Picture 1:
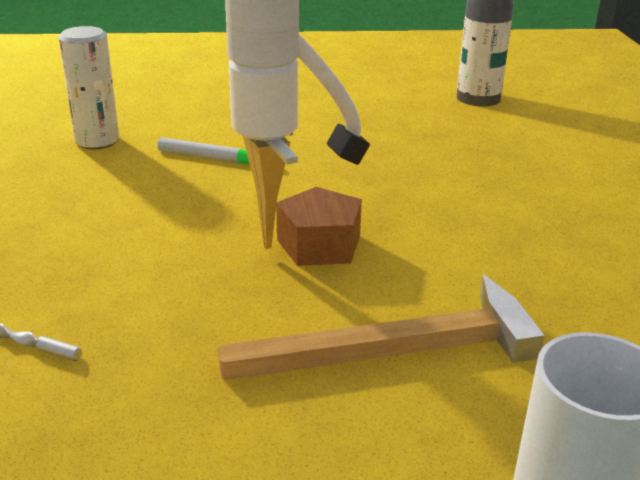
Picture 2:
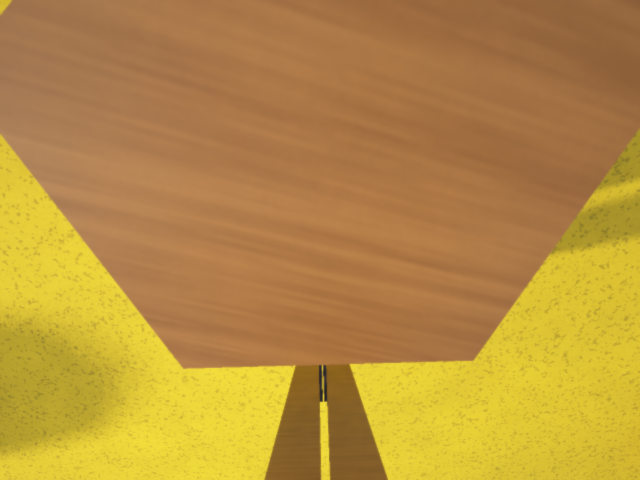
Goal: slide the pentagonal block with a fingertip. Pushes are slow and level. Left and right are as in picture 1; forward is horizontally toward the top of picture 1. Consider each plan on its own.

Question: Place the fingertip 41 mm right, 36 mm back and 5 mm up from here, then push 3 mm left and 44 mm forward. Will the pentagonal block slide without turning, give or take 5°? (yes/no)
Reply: no

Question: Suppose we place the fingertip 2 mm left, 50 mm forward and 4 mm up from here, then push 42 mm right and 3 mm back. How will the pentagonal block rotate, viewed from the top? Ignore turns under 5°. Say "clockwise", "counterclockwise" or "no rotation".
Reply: clockwise

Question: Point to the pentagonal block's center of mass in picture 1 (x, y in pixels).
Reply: (320, 226)

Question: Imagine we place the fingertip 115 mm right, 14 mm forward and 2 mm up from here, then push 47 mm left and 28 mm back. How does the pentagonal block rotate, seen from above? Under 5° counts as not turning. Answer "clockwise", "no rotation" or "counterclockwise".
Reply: clockwise

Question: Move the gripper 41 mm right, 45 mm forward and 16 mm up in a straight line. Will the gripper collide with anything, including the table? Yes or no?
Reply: Yes

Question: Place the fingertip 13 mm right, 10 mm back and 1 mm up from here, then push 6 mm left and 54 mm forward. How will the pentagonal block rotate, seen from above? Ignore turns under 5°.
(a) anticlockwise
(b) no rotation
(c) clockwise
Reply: c

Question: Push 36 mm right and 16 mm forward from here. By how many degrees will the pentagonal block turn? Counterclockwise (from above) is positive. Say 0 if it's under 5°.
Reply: 0

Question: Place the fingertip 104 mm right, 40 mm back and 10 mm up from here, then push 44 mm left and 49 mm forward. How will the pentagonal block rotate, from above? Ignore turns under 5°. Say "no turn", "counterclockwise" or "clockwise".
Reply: no turn

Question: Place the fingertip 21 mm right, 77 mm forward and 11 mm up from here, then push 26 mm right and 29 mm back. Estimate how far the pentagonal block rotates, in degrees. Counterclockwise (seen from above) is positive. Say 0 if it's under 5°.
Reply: -14

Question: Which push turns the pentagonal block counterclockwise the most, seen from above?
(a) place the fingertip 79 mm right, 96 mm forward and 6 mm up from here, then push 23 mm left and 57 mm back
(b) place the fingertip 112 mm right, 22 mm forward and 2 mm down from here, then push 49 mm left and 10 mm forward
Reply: (b)

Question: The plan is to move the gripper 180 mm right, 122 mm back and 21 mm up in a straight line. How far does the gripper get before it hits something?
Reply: About 28 mm

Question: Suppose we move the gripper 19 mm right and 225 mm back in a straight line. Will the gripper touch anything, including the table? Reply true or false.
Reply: true
